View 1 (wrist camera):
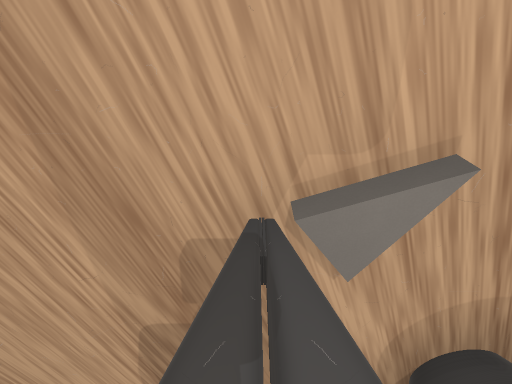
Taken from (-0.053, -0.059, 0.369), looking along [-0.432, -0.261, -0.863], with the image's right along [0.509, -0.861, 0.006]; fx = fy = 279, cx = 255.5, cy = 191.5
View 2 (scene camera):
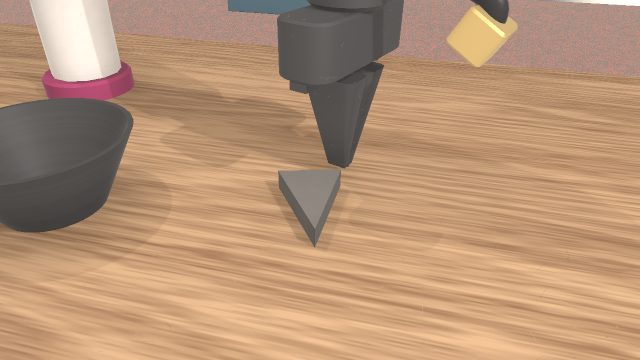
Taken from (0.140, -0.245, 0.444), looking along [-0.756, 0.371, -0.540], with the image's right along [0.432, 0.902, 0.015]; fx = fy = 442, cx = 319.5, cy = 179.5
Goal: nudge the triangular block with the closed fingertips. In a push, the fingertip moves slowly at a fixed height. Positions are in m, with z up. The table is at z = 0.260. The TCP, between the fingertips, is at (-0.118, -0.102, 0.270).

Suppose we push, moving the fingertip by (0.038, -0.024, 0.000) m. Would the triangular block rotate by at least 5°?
Yes.

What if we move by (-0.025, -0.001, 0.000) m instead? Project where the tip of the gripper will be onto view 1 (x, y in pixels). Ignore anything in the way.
(237, 267)
